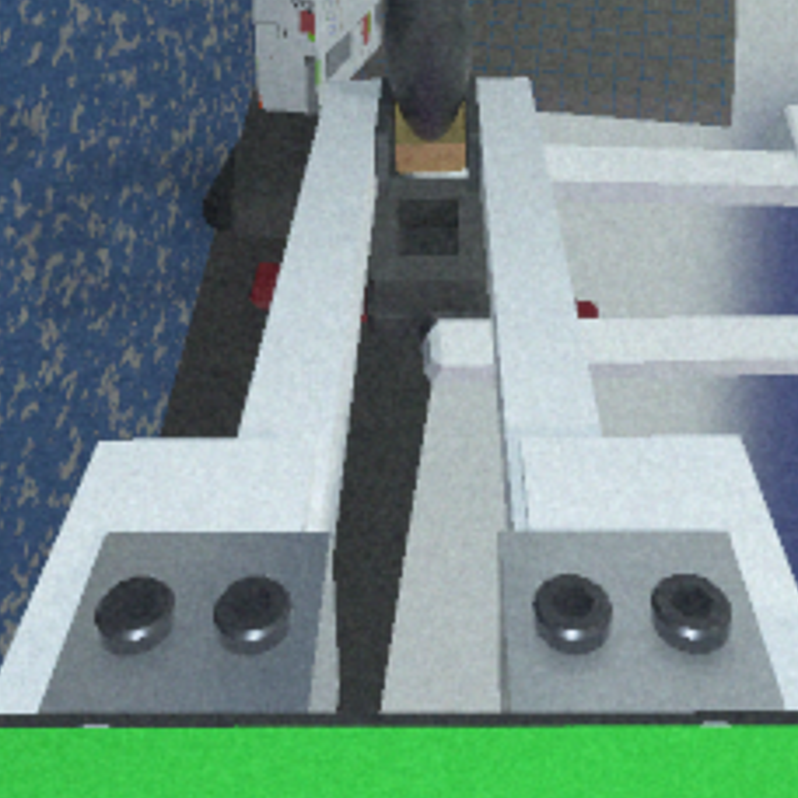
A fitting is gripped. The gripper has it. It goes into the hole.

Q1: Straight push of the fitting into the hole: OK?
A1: No. Shift the fitting 1 mm left and 1 mm towards the camera. Then push it straight in.
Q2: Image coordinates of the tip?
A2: (430, 160)
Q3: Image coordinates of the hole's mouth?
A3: (427, 226)
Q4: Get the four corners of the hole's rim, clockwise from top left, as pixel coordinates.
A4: (396, 199), (457, 198), (459, 255), (395, 256)
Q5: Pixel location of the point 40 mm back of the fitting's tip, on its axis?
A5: (428, 19)
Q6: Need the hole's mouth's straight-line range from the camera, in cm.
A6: 21.2 cm
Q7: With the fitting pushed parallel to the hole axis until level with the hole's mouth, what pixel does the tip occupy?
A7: (432, 219)
